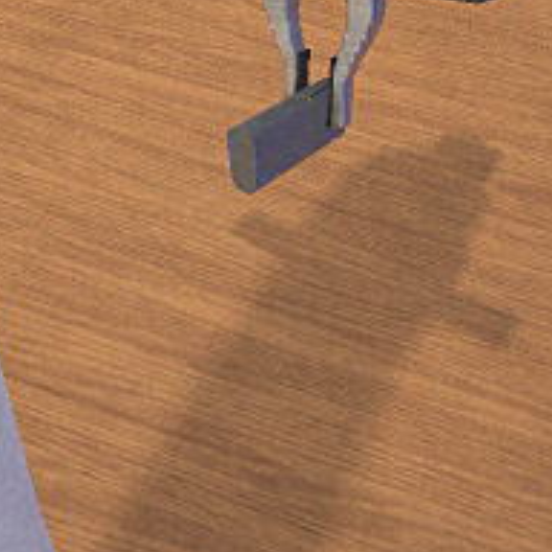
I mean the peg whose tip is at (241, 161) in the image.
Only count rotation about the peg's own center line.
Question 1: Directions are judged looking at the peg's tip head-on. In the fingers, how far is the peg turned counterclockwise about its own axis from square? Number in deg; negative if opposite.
+7.5
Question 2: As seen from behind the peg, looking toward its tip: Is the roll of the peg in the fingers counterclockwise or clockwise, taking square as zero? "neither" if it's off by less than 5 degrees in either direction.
clockwise
